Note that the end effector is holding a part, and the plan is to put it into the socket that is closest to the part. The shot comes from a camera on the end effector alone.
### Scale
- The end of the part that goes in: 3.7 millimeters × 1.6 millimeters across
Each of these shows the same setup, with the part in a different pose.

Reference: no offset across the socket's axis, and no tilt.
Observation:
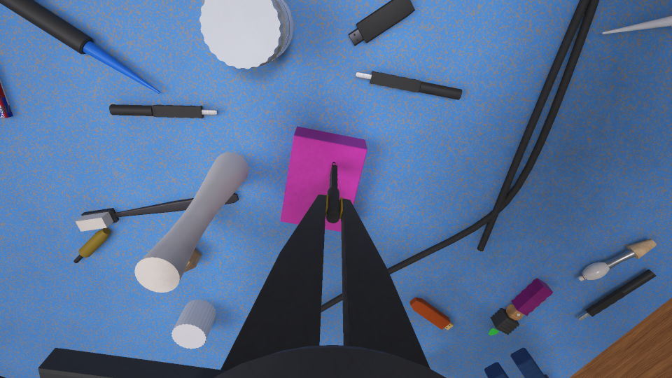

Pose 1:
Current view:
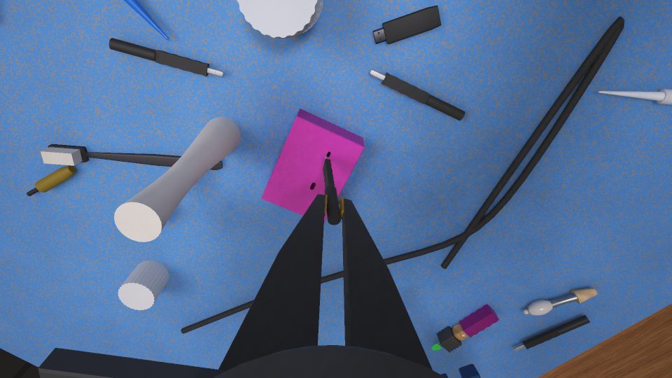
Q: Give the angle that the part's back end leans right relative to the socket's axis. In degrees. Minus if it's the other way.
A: +5

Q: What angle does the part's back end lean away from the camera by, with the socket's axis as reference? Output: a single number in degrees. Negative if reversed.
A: +5

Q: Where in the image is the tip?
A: (325, 157)

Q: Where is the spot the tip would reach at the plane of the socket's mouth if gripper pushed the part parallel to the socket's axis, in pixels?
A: (325, 155)

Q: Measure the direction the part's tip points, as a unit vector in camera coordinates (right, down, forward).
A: [-0.09, -0.51, 0.86]

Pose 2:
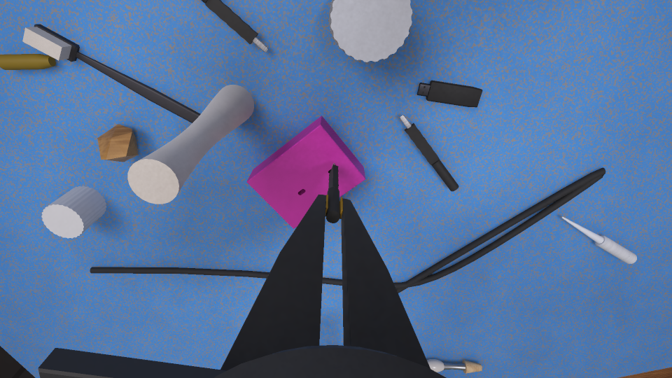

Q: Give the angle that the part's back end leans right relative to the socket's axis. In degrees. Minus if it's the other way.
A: 0

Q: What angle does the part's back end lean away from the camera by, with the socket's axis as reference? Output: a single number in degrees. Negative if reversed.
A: -2

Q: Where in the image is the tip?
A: (333, 164)

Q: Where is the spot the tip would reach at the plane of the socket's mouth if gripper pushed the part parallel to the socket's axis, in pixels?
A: (333, 164)

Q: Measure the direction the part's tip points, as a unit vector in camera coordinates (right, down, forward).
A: [0.00, -0.43, 0.90]

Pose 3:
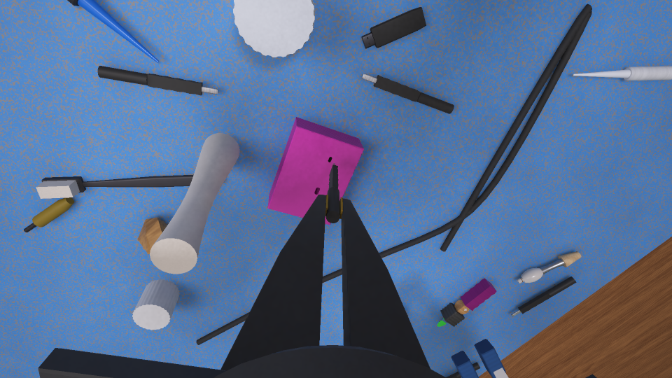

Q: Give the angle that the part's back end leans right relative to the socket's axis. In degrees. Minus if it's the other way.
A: -6

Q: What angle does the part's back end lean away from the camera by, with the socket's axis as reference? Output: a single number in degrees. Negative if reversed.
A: -4

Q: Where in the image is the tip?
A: (333, 164)

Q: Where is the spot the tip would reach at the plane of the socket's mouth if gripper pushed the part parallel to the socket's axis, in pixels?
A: (332, 159)

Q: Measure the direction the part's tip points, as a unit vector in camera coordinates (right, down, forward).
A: [0.00, -0.43, 0.90]

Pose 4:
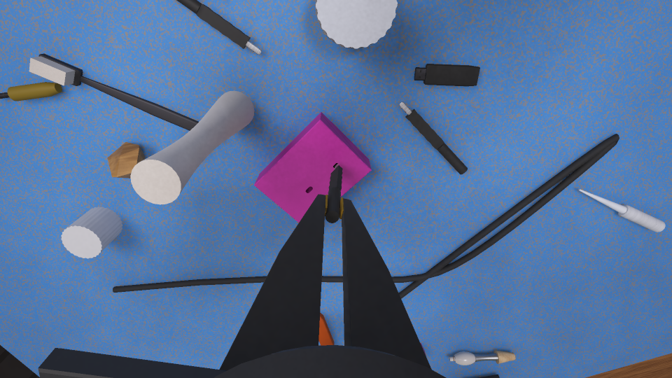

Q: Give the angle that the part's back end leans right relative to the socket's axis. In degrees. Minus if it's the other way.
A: -2

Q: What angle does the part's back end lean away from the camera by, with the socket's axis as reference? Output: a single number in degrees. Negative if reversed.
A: 0

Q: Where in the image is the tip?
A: (337, 165)

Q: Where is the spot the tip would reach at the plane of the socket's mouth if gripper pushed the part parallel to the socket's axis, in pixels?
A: (337, 164)

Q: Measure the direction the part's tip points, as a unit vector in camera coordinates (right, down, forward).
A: [0.04, -0.42, 0.91]

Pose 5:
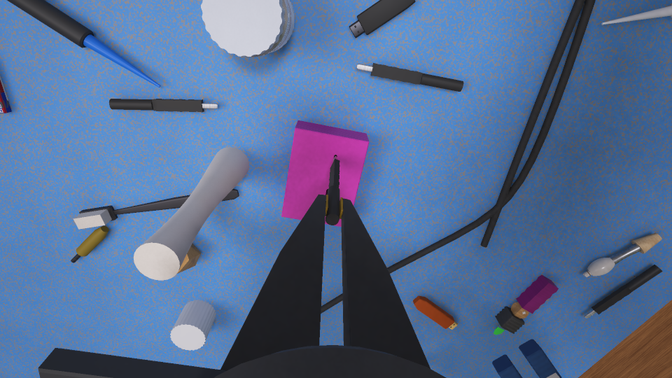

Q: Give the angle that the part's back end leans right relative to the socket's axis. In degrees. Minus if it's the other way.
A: -2

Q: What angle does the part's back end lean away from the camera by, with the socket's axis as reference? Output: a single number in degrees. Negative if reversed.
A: +7

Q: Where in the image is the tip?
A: (335, 157)

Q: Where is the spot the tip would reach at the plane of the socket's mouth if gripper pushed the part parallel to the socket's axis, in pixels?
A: (335, 157)

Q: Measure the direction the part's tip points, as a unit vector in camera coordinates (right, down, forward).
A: [0.02, -0.51, 0.86]
